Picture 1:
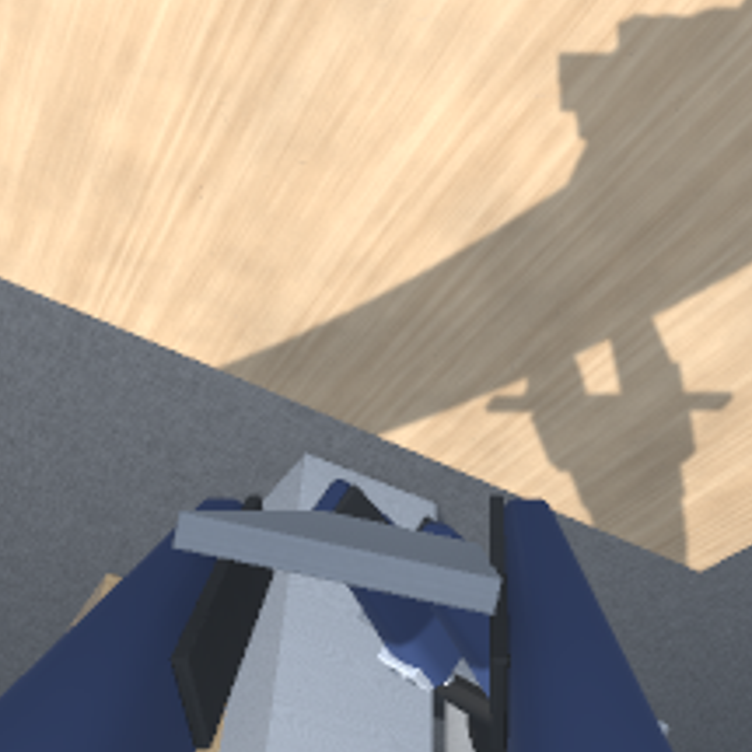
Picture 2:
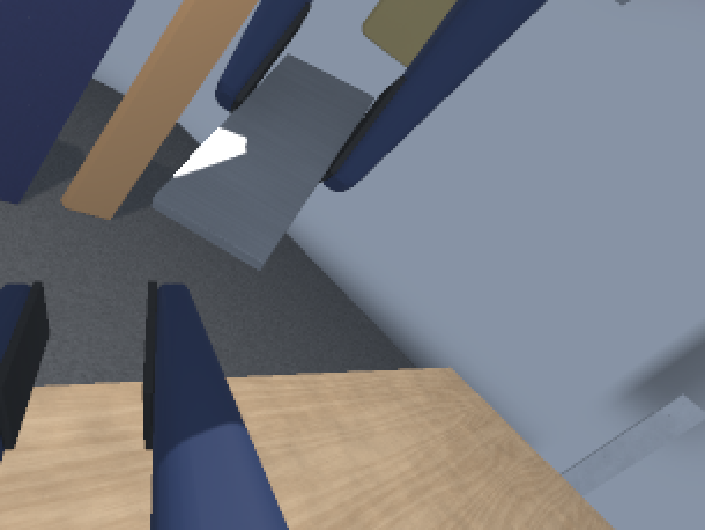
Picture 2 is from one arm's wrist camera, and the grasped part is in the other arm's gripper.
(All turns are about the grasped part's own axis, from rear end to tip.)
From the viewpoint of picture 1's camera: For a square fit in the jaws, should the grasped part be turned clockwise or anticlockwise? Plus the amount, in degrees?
anticlockwise, 12°
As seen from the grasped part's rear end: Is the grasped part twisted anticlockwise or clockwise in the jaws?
clockwise
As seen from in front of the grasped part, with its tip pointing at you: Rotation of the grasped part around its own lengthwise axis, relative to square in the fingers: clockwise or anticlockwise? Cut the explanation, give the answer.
anticlockwise
